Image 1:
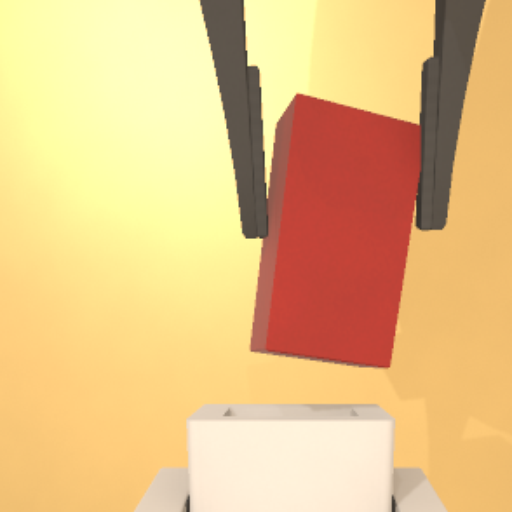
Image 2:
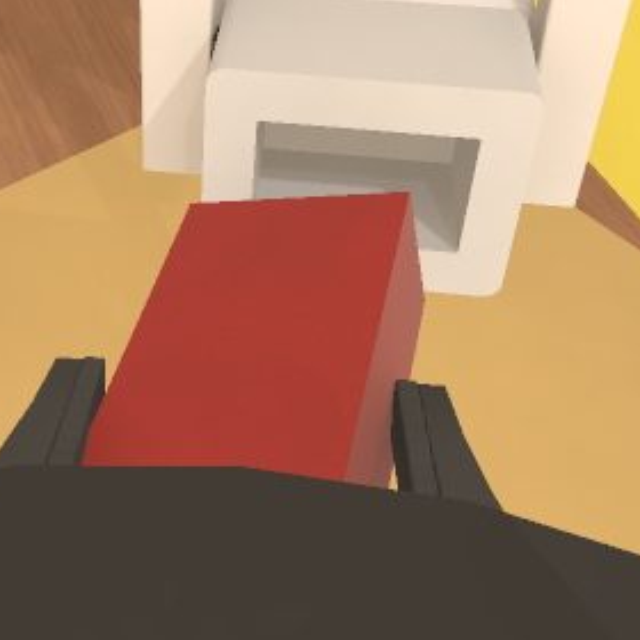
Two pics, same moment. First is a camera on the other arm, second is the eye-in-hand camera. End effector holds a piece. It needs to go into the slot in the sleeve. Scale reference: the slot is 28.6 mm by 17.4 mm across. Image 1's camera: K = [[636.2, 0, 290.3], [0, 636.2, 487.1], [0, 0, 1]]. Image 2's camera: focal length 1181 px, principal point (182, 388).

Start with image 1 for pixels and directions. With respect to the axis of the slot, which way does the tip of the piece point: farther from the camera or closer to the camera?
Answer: Closer
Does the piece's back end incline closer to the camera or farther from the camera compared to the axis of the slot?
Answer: Farther
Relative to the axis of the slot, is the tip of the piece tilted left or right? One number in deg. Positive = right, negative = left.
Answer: -7
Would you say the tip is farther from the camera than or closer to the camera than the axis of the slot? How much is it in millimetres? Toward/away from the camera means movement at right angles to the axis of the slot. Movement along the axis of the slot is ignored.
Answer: Farther, 3.1 mm
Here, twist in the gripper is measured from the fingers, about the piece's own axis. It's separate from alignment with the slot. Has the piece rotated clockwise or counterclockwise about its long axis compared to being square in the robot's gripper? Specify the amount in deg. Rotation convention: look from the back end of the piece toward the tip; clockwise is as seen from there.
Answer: Counterclockwise, 15°
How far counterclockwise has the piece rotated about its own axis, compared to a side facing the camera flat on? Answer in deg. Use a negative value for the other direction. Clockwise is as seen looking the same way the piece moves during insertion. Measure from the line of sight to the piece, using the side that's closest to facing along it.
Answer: +17
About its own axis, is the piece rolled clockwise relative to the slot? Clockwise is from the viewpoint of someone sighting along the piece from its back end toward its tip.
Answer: No
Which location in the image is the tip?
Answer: (317, 359)
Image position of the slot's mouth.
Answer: (290, 411)
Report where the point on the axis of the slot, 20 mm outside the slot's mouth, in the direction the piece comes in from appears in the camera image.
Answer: (290, 318)
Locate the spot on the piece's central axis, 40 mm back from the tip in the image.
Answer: (343, 169)
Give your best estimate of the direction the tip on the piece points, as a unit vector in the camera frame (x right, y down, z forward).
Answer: [-0.13, 0.98, 0.17]
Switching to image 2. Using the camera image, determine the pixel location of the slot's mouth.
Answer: (360, 188)
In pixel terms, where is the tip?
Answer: (308, 250)
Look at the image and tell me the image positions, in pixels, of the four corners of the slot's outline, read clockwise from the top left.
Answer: (256, 120), (481, 139), (457, 253), (249, 234)
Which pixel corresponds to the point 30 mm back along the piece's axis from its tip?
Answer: (257, 414)
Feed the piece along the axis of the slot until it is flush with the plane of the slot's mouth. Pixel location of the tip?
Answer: (313, 204)
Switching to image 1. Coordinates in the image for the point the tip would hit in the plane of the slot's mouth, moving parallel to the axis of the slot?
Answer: (317, 409)
